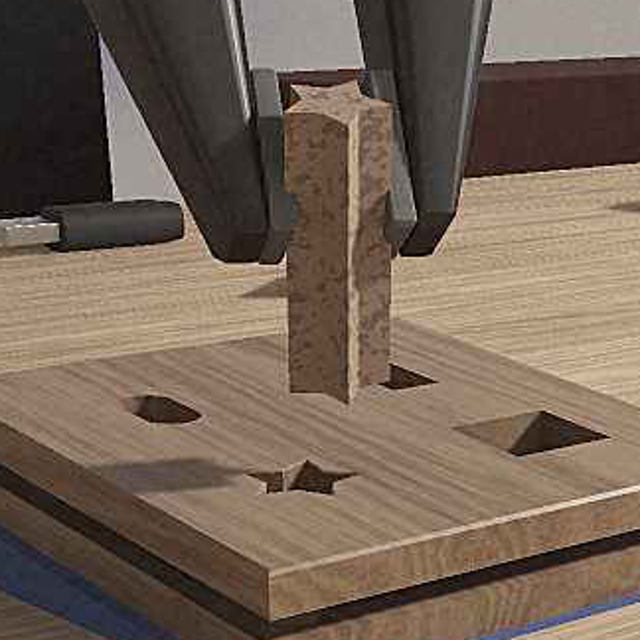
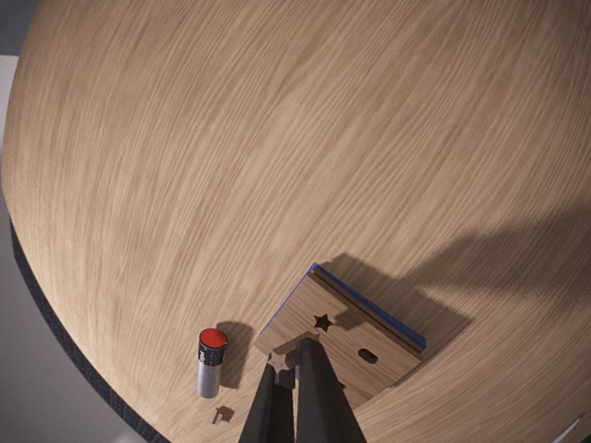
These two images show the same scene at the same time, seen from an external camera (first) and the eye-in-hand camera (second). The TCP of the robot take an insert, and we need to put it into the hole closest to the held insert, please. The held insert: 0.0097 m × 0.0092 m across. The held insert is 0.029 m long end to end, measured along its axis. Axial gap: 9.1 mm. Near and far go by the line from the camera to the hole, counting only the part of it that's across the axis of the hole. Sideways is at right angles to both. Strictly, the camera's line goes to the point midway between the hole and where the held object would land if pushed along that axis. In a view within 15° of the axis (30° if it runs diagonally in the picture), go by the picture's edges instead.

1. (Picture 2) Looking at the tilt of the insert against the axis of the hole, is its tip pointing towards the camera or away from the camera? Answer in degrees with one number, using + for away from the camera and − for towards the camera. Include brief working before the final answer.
Tip at (313, 340)
20 mm back along its center line: (291, 354)
If it were straight, that would be at (295, 366)
The difference has a component of 6.6 px towards the camera
At about 1.75 px/mm, that's 6.6 / 1.75 = 3.8 mm
Its rear end leans asin(3.8 / 20) = 11° that way, so its tip points away from the camera
Final answer: 11

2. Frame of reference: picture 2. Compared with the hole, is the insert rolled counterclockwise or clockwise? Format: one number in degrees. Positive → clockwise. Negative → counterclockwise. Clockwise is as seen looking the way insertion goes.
18

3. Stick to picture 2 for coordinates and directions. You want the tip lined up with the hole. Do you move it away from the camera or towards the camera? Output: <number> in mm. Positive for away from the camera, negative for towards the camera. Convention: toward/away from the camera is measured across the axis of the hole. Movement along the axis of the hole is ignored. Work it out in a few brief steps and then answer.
Picture 2: tip at (313, 340), hole at (323, 322)
Picture 1: tip at (336, 378), hole at (300, 478)
Let g be the gap along the axis, d the offset away from picture 2's camera, and s the offset to the right in picture 2
s ≈ 0.3 mm
In picture 2 it looks 9.2 mm out along the axis: 0.58 g + 0.82 d = 9.2
In picture 1 it looks 9.7 mm out along the axis: 0.95 g + 0.2 d + 0.24 s = 9.7
Solving: g = 9.1 mm, d = 4.8 mm
Final answer: -4.8

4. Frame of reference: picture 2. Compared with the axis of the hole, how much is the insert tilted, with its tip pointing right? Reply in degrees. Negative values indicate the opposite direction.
12

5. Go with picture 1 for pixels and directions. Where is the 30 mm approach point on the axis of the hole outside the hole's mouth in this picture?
(296, 170)

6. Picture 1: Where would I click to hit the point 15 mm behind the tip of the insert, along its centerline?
(335, 242)

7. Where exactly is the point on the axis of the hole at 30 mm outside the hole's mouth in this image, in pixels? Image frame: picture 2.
(299, 360)

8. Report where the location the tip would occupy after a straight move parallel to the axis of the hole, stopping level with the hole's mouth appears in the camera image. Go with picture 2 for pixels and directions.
(319, 330)

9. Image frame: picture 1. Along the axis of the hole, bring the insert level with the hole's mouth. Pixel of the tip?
(336, 467)

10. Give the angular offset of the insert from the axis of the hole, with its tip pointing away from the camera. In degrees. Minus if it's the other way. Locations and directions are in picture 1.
16

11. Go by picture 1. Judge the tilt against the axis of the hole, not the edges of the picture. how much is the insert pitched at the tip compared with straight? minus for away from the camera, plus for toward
-16°
